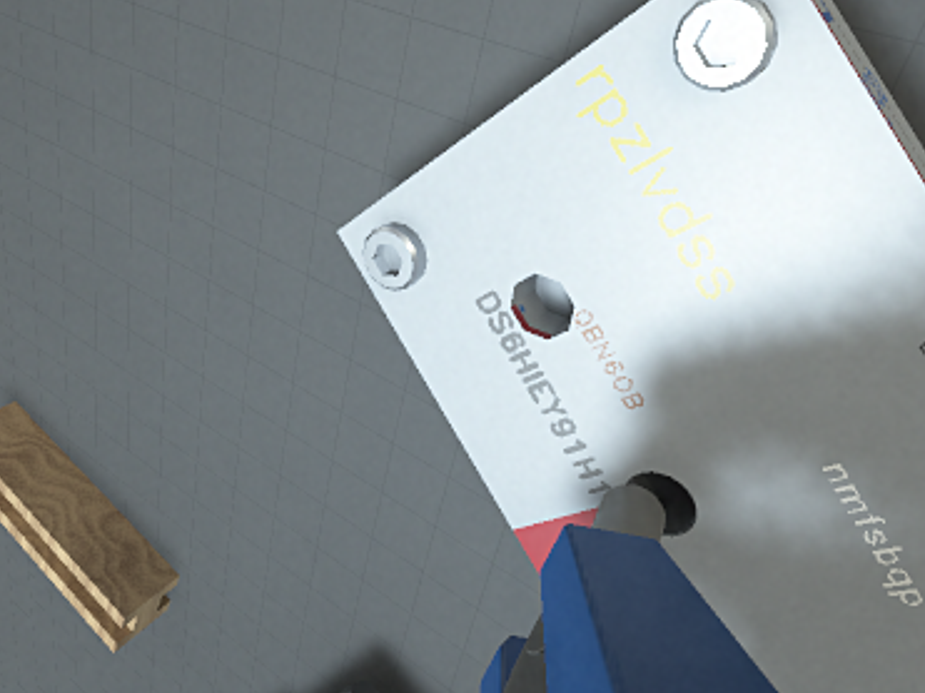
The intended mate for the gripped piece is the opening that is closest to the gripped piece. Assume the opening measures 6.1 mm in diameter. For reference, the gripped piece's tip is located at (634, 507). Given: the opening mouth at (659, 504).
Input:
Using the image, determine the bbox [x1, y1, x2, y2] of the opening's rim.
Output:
[625, 473, 694, 534]
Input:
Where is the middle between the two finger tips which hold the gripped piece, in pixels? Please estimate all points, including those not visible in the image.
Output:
(560, 607)
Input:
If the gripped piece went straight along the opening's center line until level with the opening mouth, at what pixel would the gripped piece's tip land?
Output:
(639, 498)
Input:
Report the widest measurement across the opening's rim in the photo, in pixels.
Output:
75 px
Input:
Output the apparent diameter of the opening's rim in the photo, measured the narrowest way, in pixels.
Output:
54 px
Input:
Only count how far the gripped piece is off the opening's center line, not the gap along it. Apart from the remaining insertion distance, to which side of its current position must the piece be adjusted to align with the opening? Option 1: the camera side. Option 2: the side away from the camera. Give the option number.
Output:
1
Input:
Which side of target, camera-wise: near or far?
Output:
Far.
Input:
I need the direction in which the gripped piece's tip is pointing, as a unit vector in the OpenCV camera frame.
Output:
[0.45, -0.36, 0.82]
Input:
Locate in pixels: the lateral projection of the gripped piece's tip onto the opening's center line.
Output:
(654, 513)
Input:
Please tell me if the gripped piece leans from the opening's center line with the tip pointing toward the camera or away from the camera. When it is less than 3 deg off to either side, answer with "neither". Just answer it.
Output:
neither
